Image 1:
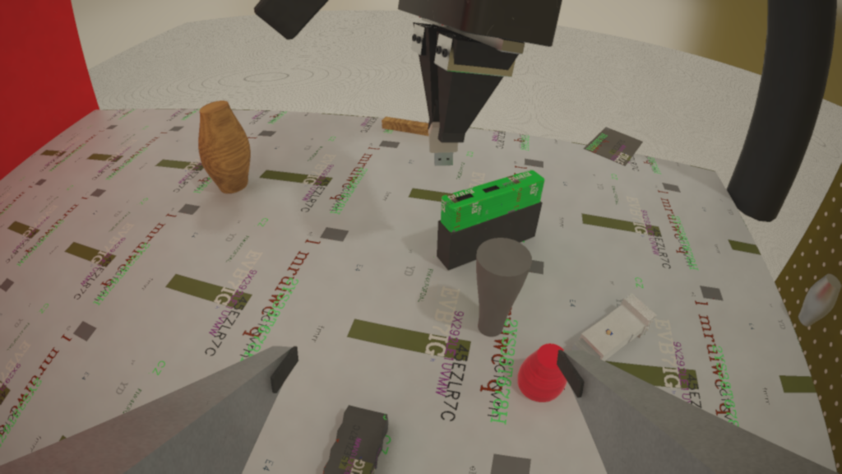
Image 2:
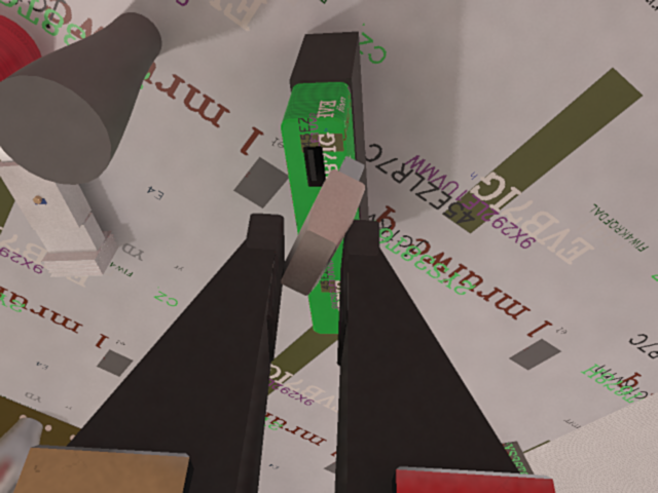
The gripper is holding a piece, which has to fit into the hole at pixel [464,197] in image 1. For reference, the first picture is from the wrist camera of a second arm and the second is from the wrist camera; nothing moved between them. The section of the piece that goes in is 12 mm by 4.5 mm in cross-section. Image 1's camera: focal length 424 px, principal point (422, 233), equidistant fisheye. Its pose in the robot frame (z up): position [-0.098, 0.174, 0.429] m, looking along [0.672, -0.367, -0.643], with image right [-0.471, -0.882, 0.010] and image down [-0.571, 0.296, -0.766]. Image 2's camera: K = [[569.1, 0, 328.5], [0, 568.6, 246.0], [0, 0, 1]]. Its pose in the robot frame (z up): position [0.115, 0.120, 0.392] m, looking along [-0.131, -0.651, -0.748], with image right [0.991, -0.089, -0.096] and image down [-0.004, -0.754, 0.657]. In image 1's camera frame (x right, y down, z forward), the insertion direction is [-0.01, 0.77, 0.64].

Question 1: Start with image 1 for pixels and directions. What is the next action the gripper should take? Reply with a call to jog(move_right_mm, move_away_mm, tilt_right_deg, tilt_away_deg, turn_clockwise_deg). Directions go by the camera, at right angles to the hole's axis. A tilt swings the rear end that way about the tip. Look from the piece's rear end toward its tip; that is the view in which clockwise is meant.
jog(15.1, -2.4, 2, 10, -27)
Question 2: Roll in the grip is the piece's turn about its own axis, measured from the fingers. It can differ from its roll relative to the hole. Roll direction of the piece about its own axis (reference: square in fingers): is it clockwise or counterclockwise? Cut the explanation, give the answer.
Clockwise
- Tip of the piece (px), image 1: (443, 163)
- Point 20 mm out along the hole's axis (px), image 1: (466, 171)
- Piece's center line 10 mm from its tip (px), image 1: (443, 151)
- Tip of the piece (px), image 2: (344, 182)
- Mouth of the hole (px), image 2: (315, 167)
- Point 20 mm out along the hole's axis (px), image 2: (305, 213)
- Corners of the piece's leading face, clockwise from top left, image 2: (346, 155), (365, 165), (342, 207), (324, 198)
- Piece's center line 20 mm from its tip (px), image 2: (322, 231)
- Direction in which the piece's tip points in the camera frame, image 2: [0.23, -0.55, 0.80]
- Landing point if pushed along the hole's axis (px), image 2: (351, 127)
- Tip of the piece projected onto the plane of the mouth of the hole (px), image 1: (442, 193)
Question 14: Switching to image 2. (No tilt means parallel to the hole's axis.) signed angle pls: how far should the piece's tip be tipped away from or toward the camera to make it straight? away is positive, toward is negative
-5°
